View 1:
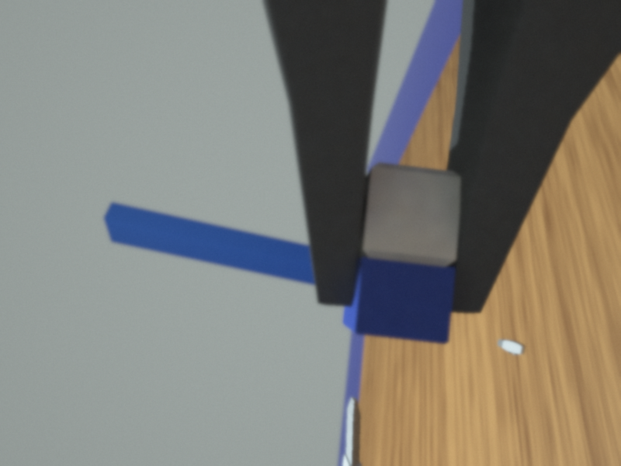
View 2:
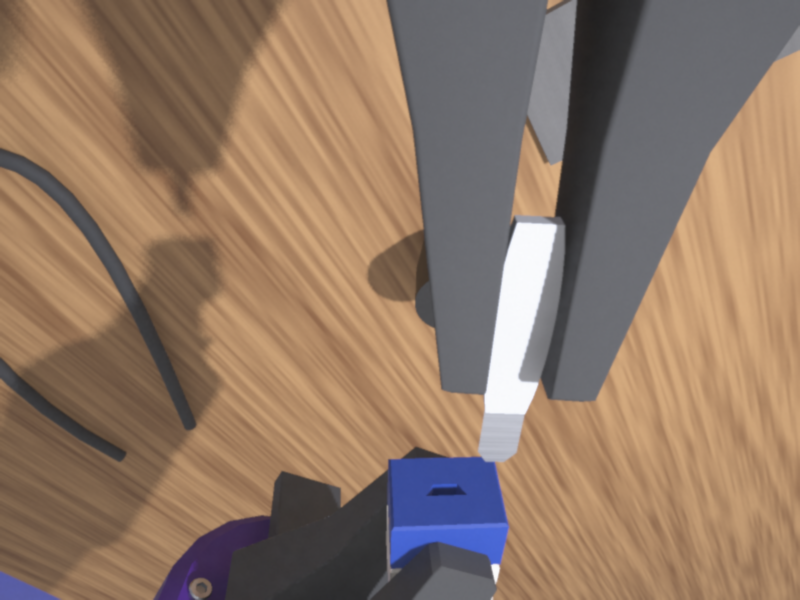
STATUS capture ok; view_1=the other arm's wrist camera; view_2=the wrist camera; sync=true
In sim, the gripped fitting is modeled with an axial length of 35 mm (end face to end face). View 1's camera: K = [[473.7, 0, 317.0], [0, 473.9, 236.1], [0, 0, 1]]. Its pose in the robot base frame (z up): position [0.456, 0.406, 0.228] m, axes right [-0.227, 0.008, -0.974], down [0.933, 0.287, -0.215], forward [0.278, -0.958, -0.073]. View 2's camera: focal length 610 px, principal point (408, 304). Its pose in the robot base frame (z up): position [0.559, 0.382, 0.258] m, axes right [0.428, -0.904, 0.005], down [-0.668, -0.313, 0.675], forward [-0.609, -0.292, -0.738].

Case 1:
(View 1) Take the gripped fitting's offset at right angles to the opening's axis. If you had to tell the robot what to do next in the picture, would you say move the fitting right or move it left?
I'd say move it right.

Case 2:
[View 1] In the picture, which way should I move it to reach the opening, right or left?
right

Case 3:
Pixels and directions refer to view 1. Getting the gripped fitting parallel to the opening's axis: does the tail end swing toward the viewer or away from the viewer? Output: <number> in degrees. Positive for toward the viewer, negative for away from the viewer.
2.4

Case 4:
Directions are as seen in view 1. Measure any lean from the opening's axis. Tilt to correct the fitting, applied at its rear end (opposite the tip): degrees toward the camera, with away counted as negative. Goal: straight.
2.4°

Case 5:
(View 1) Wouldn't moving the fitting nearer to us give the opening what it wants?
Yes

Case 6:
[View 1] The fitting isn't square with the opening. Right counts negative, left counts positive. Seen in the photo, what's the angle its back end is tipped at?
-4.3°

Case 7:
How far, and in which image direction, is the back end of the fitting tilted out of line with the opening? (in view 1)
4.3° to the right

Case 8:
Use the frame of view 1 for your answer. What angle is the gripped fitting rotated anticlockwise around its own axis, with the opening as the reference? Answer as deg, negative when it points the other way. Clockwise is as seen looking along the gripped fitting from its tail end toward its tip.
-3.0
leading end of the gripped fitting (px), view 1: (354, 399)
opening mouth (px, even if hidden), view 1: (389, 334)
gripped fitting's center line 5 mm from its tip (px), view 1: (353, 431)
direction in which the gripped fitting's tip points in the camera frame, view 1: [0.03, -1.00, 0.09]
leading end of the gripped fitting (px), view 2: (494, 459)
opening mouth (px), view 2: (445, 489)
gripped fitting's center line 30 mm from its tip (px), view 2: (530, 265)
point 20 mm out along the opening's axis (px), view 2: (456, 395)
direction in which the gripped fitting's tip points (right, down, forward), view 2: [-0.06, 0.84, 0.53]
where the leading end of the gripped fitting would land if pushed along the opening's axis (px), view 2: (485, 508)
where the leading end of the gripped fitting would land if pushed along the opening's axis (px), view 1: (361, 328)
